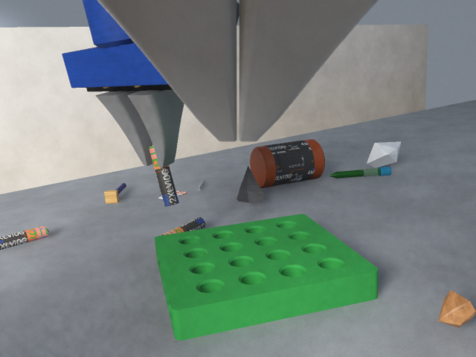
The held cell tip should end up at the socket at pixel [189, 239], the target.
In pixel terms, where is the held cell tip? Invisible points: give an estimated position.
[172, 204]
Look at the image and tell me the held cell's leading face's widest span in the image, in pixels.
14
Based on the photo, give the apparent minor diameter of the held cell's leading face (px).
1
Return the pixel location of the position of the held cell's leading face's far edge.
[172, 204]
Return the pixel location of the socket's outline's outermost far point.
[189, 236]
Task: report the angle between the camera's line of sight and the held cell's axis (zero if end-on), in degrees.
86.6
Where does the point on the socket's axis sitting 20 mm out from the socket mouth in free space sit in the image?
[187, 213]
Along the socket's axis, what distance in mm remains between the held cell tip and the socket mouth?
24.2 mm
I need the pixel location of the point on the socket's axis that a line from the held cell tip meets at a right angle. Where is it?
[186, 207]
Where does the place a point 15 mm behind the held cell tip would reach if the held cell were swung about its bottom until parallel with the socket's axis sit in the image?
[169, 184]
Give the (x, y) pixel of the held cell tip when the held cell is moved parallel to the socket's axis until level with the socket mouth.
[175, 236]
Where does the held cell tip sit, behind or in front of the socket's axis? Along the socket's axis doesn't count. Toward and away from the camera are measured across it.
Behind
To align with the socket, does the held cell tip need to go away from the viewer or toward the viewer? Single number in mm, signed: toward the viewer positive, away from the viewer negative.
9.7
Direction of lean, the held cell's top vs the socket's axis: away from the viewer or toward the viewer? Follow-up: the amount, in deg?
13.1° away
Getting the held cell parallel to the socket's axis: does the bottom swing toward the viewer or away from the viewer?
Away
